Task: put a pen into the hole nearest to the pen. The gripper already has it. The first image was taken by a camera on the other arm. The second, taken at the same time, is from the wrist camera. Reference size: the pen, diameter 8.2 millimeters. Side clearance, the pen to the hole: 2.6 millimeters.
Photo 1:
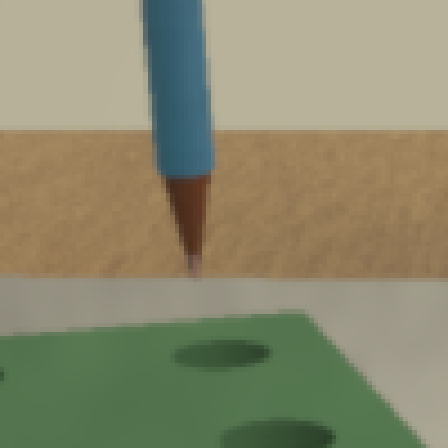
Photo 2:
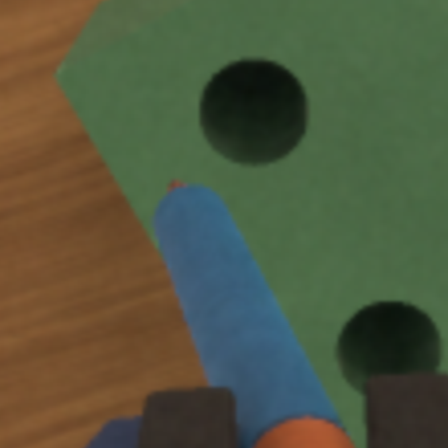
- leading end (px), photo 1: (195, 279)
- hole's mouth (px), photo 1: (221, 354)
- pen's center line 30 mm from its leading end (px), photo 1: (177, 75)
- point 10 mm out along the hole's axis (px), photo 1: (219, 282)
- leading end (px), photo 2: (174, 182)
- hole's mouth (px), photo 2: (254, 112)
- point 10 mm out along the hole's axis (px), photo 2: (253, 131)
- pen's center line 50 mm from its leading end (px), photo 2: (235, 320)
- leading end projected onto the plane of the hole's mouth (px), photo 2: (177, 166)
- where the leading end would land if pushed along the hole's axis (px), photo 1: (197, 333)
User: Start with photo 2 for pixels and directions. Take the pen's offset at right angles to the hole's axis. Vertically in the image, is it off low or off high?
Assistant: Low
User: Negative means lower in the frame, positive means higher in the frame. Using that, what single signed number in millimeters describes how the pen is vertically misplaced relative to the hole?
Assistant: -6.7 mm
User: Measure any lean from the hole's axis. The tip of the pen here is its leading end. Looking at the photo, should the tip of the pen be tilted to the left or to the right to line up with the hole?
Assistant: To the right.
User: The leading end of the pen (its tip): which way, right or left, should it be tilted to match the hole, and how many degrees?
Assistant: Right, 9°
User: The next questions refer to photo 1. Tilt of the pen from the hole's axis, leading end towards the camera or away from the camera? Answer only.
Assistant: away
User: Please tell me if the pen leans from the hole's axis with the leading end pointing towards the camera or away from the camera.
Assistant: away
